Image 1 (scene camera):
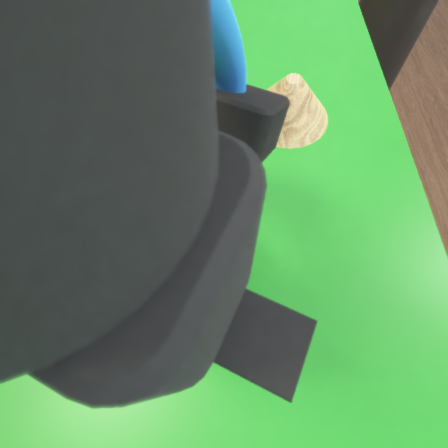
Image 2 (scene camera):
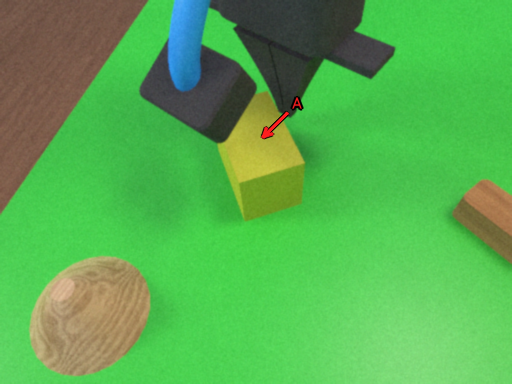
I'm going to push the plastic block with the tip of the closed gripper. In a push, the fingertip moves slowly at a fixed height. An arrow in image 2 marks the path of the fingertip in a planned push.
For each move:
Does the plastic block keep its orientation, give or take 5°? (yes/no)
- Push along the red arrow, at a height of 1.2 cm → no
